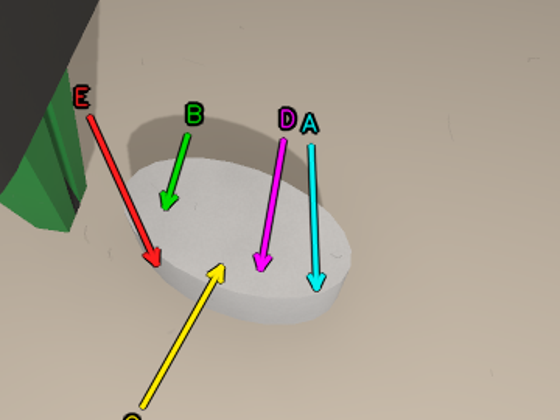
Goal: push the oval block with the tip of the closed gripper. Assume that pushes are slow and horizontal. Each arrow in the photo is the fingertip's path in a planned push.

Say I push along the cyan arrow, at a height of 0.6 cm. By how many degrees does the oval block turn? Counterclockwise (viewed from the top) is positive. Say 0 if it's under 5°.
-37

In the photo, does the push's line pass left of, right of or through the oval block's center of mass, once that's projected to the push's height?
Right of it

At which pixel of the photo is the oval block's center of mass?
[234, 240]

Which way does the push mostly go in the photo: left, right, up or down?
down

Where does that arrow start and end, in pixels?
From [311, 146] to [316, 288]
